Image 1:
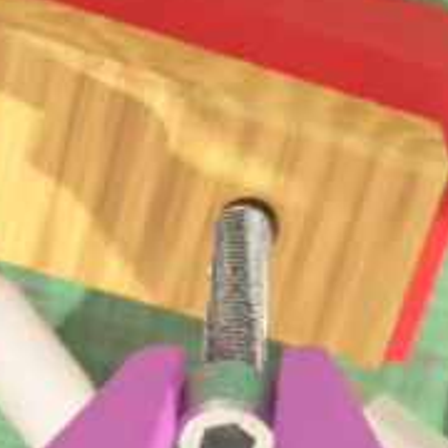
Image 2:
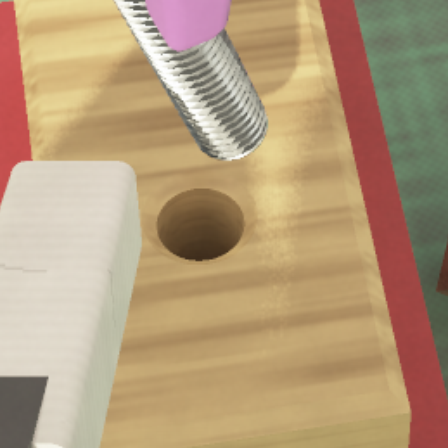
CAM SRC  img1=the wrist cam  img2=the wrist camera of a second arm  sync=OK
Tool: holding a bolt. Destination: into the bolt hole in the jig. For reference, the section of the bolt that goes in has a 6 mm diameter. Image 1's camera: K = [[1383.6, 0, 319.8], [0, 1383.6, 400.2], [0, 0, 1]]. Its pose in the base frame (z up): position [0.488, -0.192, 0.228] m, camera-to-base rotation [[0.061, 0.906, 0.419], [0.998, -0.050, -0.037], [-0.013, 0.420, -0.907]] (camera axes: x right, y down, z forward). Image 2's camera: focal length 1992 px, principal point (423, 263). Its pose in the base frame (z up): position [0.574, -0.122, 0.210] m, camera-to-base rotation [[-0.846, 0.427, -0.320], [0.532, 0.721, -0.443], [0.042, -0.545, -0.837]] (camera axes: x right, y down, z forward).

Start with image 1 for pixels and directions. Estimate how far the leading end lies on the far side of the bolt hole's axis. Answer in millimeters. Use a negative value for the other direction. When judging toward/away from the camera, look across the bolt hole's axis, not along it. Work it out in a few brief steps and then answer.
Image 1: leading end at (242, 228), bolt hole at (248, 229)
Image 2: leading end at (232, 128), bolt hole at (199, 216)
Let g be the gap along the axis, d the offset away from image 1's camera, and s the offset to the right in image 1
s ≈ -0.6 mm
In image 1 it looks 0.0 mm out along the axis: 0.31 g + 0.95 d + 0.01 s = 0.0
In image 2 it looks 6.5 mm out along the axis: 0.57 g - 0.12 d - 0.81 s = 6.5
Solving: g = 9.9 mm, d = -3.2 mm
So: -3.2
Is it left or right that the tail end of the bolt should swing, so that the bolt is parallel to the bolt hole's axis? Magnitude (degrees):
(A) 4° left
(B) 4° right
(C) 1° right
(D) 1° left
A
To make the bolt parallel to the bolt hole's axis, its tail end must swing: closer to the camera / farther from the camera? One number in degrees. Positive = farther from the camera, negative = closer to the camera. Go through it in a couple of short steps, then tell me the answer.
If it were straight, the bolt would be seen about 18° from end-on
It's seen about 33° from end-on
Its tail end leans 33 - 18 = 15° farther from the camera, so its leading end points closer to the camera
So: -15
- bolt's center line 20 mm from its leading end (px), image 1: (234, 341)
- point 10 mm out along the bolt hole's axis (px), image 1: (242, 257)
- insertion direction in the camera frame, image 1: [0.01, -0.42, 0.91]
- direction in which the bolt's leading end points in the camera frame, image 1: [0.00, -0.64, 0.77]
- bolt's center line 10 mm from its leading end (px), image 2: (196, 63)
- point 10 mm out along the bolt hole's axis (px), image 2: (193, 142)
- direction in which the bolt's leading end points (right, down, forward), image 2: [0.17, 0.42, 0.89]
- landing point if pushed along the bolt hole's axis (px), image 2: (237, 202)
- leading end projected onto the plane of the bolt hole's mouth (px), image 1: (248, 201)
